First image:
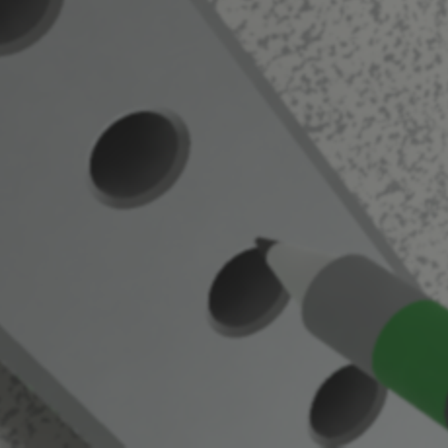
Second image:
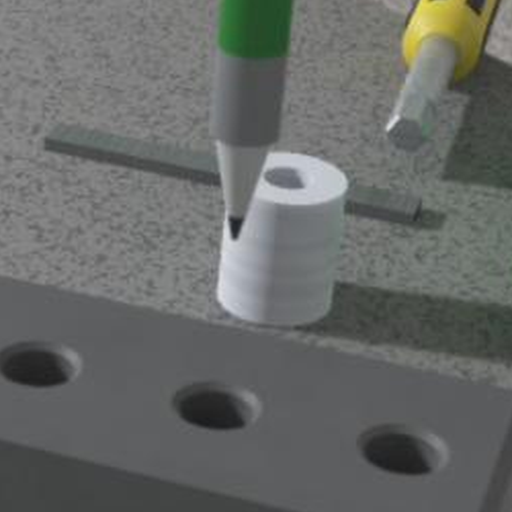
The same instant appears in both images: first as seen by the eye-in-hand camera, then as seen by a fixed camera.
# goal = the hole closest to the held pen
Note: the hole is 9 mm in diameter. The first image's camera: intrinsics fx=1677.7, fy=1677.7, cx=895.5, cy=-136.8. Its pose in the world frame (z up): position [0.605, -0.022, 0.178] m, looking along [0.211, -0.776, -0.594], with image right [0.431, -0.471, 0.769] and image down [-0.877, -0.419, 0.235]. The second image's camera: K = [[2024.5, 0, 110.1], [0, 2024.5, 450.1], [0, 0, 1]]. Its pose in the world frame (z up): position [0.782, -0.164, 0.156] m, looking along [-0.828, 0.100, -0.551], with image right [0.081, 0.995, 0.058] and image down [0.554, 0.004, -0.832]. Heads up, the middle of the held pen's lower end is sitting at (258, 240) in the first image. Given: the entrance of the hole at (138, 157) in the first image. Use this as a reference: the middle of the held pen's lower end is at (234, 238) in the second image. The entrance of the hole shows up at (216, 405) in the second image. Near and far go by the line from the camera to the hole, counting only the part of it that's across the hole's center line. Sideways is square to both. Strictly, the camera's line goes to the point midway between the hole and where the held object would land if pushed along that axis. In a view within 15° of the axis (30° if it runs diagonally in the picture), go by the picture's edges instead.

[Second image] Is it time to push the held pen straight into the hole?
Yes. It's lined up and straight, so push it straight in.
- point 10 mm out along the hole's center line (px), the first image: (191, 193)
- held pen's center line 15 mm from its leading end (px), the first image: (354, 305)
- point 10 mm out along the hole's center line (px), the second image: (224, 331)
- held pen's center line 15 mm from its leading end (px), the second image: (246, 115)
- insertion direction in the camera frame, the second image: [-0.06, 0.83, 0.55]
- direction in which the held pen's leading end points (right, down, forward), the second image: [-0.05, 0.83, 0.55]
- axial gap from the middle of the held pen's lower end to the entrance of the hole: 22 mm
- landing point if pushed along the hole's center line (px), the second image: (217, 404)
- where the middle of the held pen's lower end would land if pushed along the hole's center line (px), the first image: (137, 158)
